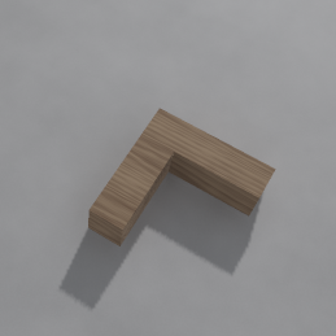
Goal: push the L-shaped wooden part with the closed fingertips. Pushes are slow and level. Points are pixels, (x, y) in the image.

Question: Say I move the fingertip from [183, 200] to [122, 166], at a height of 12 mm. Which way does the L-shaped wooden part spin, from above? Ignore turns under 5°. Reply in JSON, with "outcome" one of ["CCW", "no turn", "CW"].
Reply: {"outcome": "CW"}

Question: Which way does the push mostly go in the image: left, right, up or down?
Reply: left
